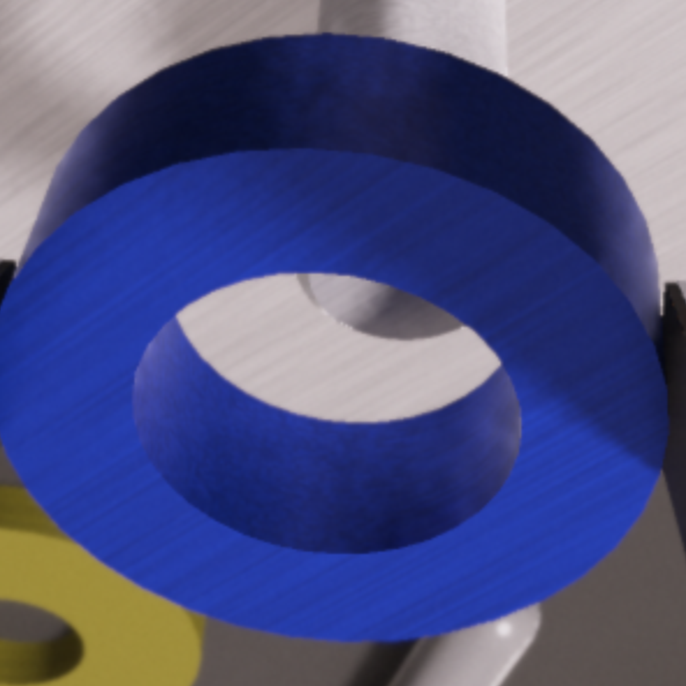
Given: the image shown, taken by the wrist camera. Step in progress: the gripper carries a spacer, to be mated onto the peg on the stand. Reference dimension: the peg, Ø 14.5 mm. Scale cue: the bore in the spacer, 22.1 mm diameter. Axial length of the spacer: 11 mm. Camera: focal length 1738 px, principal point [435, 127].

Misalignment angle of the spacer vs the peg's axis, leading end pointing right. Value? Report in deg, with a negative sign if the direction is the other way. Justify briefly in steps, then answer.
Leading end at [346, 293]
10 mm back along its center line: [328, 409]
If it were straight, that would be at [337, 422]
The difference has a component of 9.6 px left
At about 17.54 px/mm, that's 9.6 / 17.54 = 0.5 mm
Its back end leans asin(0.5 / 10) = 3° that way, so its leading end points right
=> 3
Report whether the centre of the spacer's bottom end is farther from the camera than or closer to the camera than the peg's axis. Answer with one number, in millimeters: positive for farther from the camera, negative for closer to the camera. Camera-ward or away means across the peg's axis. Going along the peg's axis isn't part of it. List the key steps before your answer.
Leading end at [346, 293], peg at [403, 277]
Gap along the axis ≈ 5.8 mm
Pushed straight on, it lands at [350, 226]
Its miss has a component of 48.5 px closer to the camera
Scale that way ≈ 10.74 px/mm
Offset = 48.5 / 10.74 = 4.5 mm
=> -4.5
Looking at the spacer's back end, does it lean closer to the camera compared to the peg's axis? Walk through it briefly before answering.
Leading end at [346, 293]
10 mm back along its center line: [328, 409]
If it were straight, that would be at [337, 422]
The difference has a component of 11.6 px closer to the camera
At about 11.12 px/mm, that's 11.6 / 11.12 = 1.0 mm
Its back end leans asin(1.0 / 10) = 6° that way, so its leading end points farther from the camera
=> yes
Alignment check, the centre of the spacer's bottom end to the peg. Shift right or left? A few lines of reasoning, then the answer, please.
Leading end at [346, 293], peg at [403, 277]
Gap along the axis ≈ 5.8 mm
Pushed straight on, it lands at [350, 226]
Its miss has a component of 55.1 px left
Scale that way ≈ 15.4 px/mm
Offset = 55.1 / 15.4 = 3.6 mm
=> right
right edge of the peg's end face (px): [497, 282]
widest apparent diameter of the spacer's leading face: 624 px
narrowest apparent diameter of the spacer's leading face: 470 px
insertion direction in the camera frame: [0.01, -0.67, 0.75]
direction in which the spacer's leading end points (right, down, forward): [0.06, -0.58, 0.81]
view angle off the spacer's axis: 41°
